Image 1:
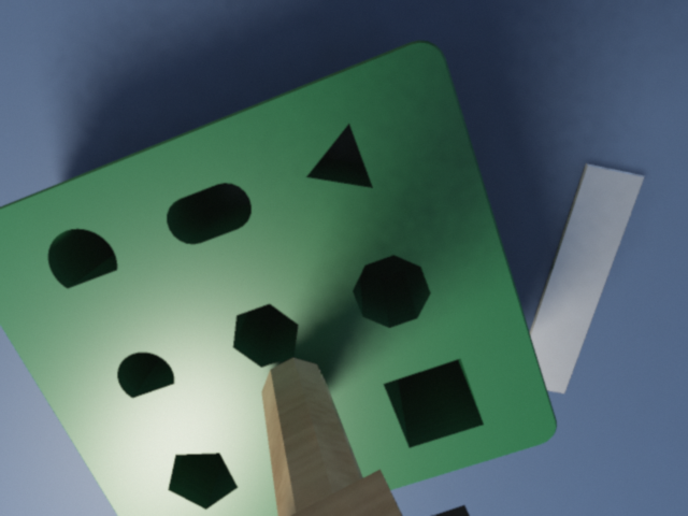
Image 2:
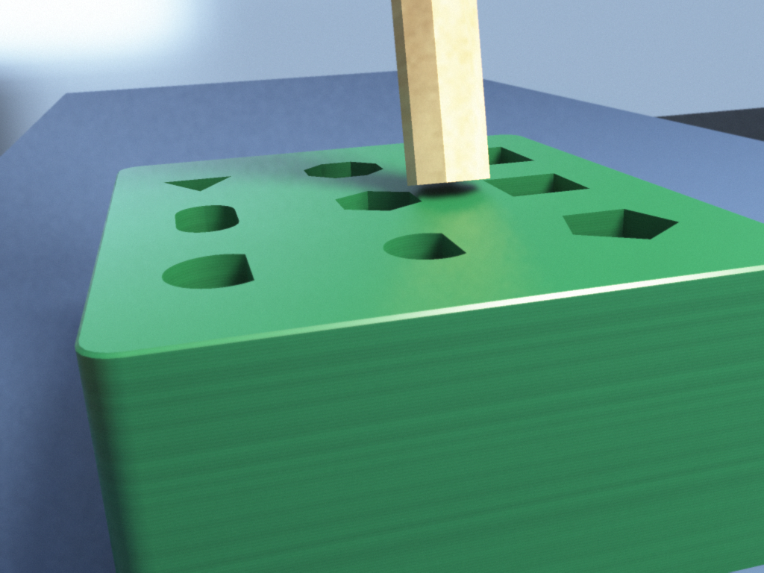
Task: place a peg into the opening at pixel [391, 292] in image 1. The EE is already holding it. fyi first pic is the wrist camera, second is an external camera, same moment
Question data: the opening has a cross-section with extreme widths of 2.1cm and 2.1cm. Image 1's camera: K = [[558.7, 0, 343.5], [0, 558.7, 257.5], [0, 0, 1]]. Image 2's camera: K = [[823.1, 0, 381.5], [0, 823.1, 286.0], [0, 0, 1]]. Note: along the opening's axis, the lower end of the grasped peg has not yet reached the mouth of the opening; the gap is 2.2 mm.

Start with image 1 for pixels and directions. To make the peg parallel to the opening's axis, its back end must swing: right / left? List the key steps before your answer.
Tip at [294, 388]
50 mm back along its center line: [321, 491]
If it were straight, that would be at [273, 509]
The difference has a component of 47.6 px right
At about 4.6 px/mm, that's 47.6 / 4.6 = 10.3 mm
Its back end leans asin(10.3 / 50) = 12° that way, so its tip points left
Answer: Left
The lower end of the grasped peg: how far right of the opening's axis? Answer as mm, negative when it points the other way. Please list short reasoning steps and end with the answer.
Tip at [294, 388], opening at [391, 292]
Gap along the axis ≈ 2.2 mm
Pushed straight in, it lands at [295, 384]
Its miss has a component of 94.0 px left
Scale that way ≈ 3.36 px/mm
Offset = 94.0 / 3.36 = 28.0 mm
Answer: -28.0
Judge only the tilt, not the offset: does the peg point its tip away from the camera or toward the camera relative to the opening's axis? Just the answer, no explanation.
Away
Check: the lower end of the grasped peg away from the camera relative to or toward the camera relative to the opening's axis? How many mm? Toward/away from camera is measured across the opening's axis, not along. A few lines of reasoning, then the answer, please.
Image 1: tip at [294, 388], opening at [391, 292]
Image 2: tip at [448, 182], opening at [343, 169]
Let g be the gap along the axis, d the offset away from image 1's camera, and s the offset to the right in image 1
s ≈ -28.0 mm
In image 1 it looks 22.8 mm out along the axis: 0.37 g + 0.9 d + 0.22 s = 22.8
In image 2 it looks -4.3 mm out along the axis: 0.98 g - 0.04 d + 0.19 s = -4.3
Solving: g = 2.3 mm, d = 31.2 mm
Answer: Away, 31.2 mm
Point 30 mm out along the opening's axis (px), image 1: [400, 337]
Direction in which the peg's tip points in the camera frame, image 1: [-0.20, -0.23, 0.95]
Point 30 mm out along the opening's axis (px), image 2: [336, 58]
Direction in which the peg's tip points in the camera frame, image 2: [0.09, 0.99, 0.12]
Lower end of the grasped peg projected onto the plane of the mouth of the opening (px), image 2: [448, 191]
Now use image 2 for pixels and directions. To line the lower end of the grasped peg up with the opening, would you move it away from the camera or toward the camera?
Away
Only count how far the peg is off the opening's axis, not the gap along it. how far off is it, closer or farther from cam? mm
closer, 31.8 mm
